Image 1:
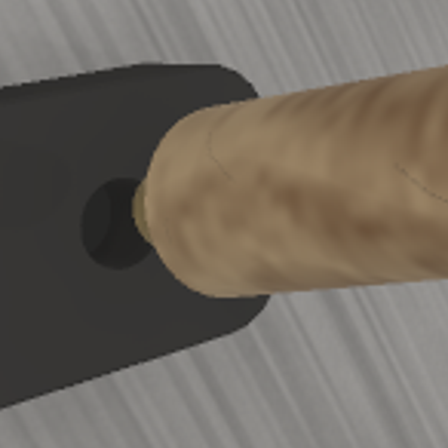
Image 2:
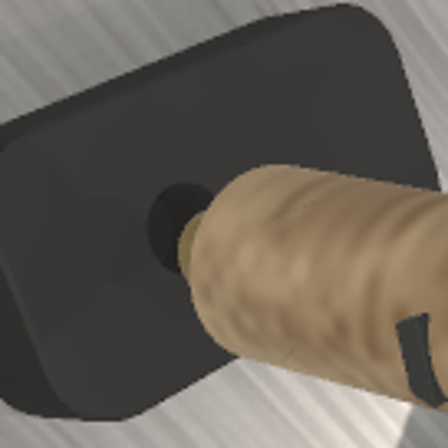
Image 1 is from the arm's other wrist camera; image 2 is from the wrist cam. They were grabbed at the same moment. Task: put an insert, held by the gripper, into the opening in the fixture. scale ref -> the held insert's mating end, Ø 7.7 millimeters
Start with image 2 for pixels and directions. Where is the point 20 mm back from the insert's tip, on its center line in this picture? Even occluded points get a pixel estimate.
(354, 281)
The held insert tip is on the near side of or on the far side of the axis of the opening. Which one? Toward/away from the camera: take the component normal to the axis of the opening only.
near side
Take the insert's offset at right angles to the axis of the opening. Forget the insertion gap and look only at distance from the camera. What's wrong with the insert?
Too close to the camera.
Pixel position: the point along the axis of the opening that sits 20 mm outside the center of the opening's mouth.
(324, 221)
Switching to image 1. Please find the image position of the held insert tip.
(166, 208)
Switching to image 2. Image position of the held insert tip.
(212, 249)
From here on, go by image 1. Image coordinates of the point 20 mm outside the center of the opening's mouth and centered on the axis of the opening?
(247, 242)
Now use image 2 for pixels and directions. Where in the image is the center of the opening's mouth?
(187, 228)
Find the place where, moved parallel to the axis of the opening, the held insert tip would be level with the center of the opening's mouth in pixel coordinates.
(178, 250)
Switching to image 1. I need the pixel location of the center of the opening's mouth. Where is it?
(121, 223)
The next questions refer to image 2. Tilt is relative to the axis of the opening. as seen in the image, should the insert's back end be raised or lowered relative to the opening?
it should be raised.
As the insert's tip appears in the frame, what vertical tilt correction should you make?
Tip tilted down
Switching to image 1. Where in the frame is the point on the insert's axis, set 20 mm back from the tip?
(304, 190)
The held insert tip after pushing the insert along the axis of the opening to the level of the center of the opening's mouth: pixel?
(135, 204)
